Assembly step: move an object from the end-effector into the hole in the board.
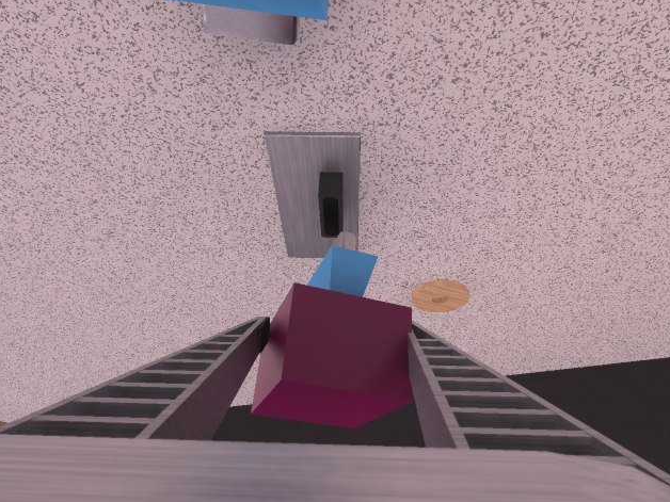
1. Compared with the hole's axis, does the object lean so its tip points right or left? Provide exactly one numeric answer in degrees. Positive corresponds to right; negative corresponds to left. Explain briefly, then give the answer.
Tip at (337, 250)
50 mm back along its center line: (326, 377)
If it were straight, that would be at (331, 375)
The difference has a component of 5.5 px left
At about 3.0 px/mm, that's 5.5 / 3.0 = 1.8 mm
Its tail end leans asin(1.8 / 50) = 2° that way, so its tip points right
Answer: +2
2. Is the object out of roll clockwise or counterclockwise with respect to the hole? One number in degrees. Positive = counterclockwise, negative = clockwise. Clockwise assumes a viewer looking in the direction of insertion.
-20
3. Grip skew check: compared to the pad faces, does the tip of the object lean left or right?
Right
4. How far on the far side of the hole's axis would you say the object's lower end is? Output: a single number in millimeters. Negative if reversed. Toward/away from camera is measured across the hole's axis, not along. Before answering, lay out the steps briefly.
Tip at (337, 250), hole at (331, 217)
Gap along the axis ≈ 37.8 mm
Pushed straight in, it lands at (340, 177)
Its miss has a component of 40.1 px to the near side
Scale that way ≈ 1.41 px/mm
Offset = 40.1 / 1.41 = 28.4 mm
Answer: -28.4
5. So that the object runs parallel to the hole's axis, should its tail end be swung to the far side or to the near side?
Near side
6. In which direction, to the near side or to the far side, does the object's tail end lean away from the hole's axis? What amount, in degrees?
Far side, 3°
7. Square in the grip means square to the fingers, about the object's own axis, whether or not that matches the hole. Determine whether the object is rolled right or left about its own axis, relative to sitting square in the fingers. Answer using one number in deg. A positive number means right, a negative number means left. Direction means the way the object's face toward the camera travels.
+20
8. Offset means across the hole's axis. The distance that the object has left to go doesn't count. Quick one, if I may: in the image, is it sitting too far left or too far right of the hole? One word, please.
right
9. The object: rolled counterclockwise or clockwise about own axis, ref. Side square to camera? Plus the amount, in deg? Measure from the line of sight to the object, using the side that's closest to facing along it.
Clockwise, 16°
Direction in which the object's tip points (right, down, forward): [0.07, -0.86, 0.51]
